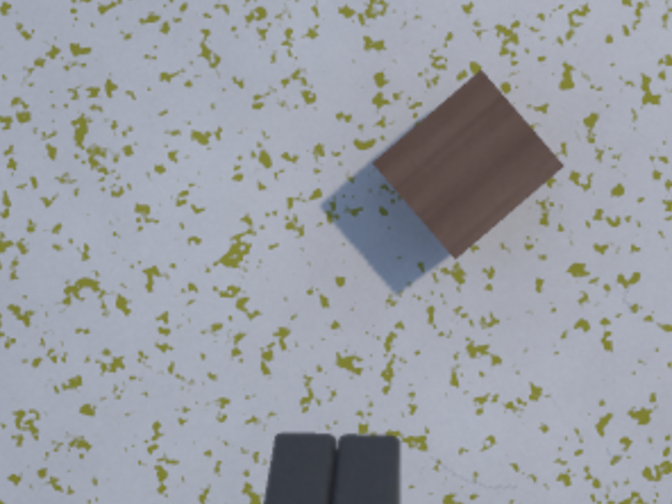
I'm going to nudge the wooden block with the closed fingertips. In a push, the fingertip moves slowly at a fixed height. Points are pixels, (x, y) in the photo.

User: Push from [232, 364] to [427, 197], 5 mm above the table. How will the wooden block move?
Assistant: It slides along with almost no turn.
